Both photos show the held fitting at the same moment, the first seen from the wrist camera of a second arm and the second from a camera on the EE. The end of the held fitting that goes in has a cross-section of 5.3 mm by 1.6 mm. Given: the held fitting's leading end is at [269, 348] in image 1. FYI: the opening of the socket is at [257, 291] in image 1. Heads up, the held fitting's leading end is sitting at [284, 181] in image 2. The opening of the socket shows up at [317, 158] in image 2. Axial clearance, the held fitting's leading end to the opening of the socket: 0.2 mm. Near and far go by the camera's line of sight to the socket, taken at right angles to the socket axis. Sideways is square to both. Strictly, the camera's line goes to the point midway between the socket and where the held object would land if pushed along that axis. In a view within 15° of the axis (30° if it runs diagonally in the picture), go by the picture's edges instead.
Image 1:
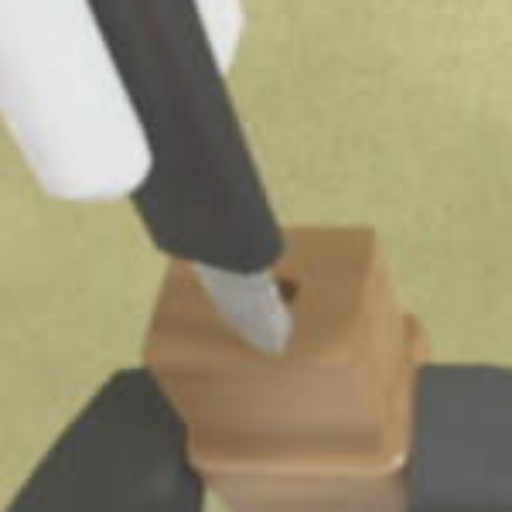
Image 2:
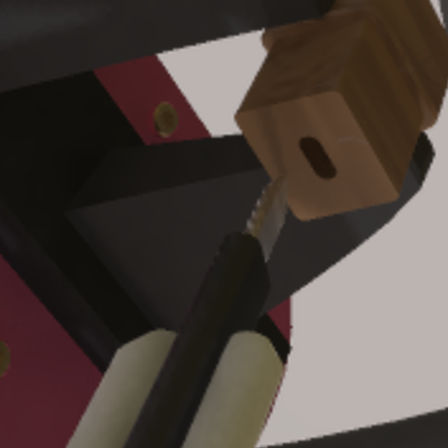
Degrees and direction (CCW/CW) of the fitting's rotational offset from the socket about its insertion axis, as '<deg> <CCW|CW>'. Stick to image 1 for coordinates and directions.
17.3 CW
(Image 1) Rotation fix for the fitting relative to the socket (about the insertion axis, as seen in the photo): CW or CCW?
CCW
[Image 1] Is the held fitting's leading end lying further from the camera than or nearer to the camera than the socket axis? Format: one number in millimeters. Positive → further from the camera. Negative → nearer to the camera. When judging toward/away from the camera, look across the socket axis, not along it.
-5.0
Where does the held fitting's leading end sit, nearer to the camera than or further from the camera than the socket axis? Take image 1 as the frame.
nearer
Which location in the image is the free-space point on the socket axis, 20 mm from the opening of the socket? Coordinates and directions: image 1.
[162, 73]
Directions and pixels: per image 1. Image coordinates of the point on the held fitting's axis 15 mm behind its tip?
[196, 194]
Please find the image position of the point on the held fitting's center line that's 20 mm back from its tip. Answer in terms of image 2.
[212, 342]
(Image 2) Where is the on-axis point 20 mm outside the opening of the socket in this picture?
[250, 317]
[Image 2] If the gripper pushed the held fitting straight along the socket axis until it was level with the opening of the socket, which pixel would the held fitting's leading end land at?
[284, 180]
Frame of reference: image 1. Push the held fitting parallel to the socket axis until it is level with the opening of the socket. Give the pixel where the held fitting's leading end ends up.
[269, 349]
